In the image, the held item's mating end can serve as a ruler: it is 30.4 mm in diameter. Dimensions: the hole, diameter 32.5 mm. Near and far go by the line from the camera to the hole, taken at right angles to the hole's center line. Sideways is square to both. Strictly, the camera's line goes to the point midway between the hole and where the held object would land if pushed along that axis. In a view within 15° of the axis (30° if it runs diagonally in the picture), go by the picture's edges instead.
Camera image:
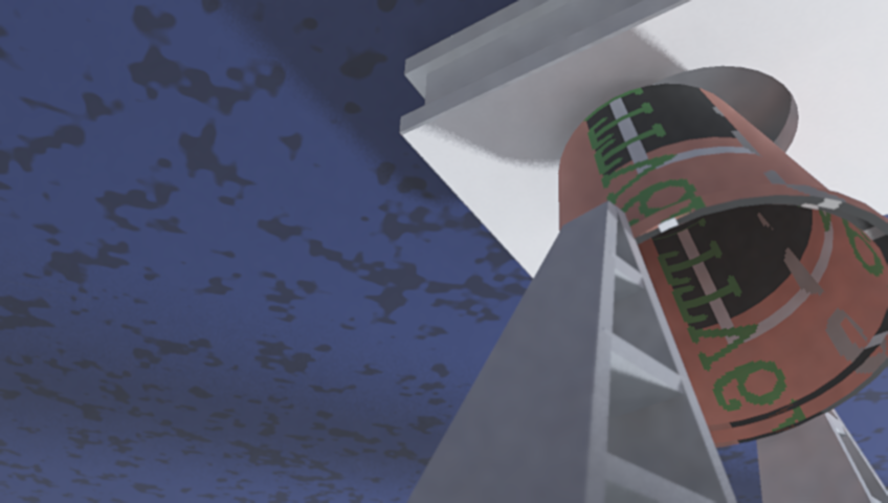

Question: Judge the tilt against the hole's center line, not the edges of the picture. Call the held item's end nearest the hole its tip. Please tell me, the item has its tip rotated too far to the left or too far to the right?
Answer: Too far to the left.
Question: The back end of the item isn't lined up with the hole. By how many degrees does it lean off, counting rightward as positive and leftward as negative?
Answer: +7°
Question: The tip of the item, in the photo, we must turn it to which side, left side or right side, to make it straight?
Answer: right
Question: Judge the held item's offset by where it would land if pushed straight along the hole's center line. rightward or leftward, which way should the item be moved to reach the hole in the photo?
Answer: rightward
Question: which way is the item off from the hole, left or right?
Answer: left
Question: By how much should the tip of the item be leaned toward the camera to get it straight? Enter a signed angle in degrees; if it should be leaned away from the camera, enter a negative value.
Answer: 13°
